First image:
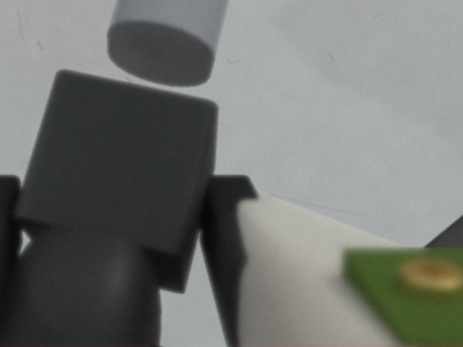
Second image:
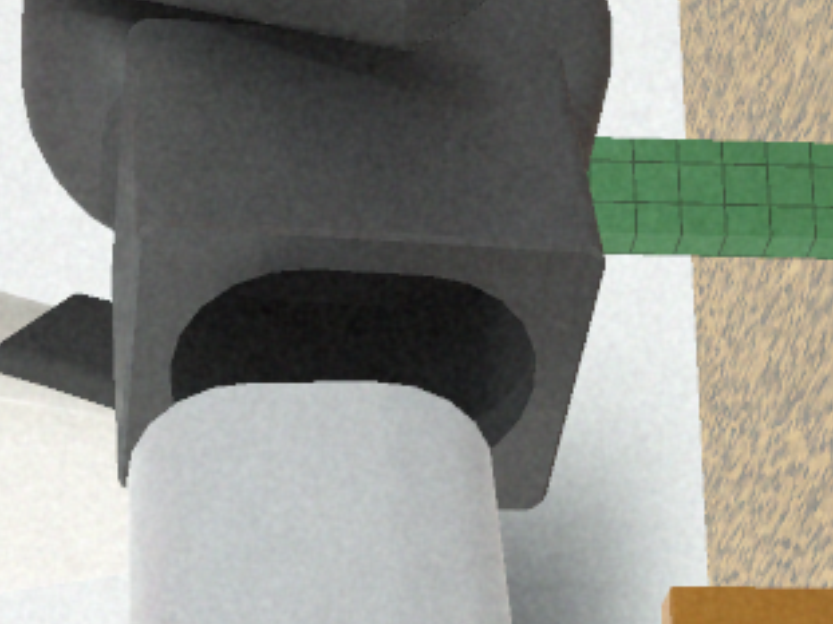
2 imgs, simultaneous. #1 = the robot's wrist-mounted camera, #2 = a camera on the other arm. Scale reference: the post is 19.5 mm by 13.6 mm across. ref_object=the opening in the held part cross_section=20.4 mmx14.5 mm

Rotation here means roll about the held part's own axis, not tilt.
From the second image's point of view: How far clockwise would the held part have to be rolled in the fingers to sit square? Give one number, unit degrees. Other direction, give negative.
-5.5
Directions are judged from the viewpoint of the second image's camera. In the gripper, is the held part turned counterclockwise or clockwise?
clockwise
